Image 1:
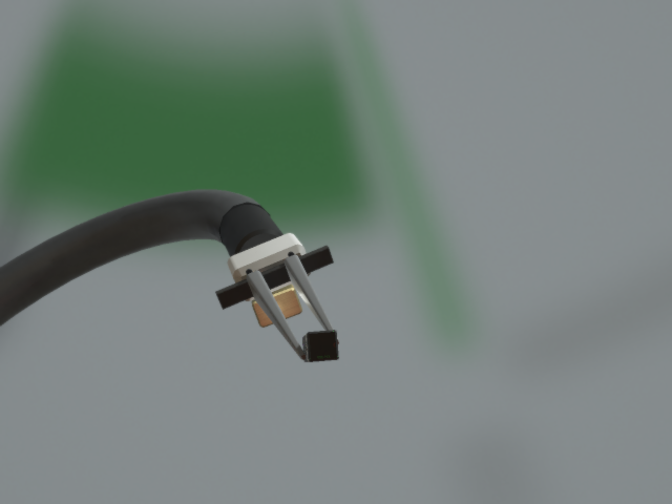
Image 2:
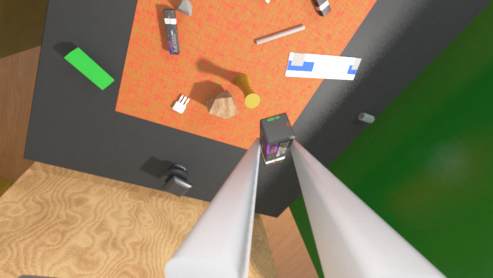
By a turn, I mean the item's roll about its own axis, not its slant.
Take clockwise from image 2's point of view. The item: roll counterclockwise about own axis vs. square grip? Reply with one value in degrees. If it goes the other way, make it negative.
19
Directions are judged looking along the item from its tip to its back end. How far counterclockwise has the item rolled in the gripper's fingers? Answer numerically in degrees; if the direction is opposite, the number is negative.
-19
